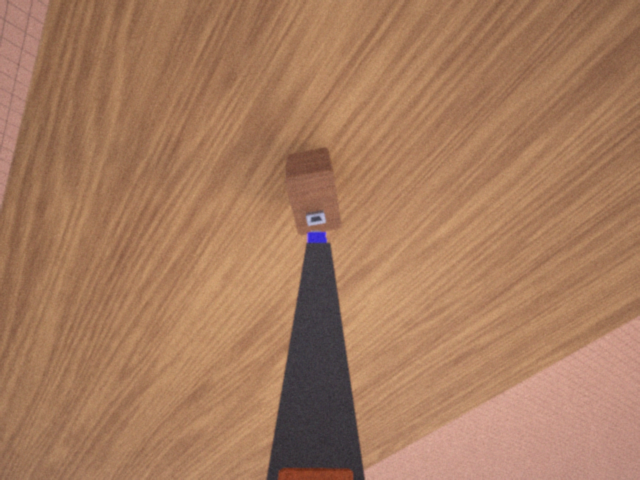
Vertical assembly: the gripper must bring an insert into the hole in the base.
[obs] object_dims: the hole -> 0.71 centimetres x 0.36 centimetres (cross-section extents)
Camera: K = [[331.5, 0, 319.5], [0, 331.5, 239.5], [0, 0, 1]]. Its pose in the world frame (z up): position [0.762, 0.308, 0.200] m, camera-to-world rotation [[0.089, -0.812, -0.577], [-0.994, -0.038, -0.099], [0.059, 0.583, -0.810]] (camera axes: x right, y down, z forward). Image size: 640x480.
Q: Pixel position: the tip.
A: (315, 232)

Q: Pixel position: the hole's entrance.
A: (316, 219)

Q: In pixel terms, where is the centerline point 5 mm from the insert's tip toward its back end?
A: (316, 238)

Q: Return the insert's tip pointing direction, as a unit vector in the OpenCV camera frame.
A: [-0.06, -0.59, 0.80]

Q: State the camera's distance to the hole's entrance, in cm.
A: 19.1 cm

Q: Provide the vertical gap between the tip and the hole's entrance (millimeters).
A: 11 mm

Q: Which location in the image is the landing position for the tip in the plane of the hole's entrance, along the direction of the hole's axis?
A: (315, 222)

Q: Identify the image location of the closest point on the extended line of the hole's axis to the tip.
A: (316, 229)

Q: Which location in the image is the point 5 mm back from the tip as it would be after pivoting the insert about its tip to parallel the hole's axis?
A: (316, 237)

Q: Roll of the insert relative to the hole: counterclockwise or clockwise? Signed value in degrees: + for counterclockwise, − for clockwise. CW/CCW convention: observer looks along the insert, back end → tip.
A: -10

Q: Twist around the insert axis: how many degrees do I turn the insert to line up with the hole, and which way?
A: 10°, counterclockwise

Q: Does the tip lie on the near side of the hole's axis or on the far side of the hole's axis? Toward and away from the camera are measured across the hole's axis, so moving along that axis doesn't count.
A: Far side

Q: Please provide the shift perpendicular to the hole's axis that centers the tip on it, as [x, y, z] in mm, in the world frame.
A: [2.0, -0.4, 0.0]

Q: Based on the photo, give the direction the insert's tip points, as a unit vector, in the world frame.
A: [0.01, 0.00, -1.00]

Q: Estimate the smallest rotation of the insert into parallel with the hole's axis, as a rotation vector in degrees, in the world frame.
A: [0, 1, 0]

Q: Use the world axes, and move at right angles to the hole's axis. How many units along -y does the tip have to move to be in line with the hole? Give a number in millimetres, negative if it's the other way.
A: 0
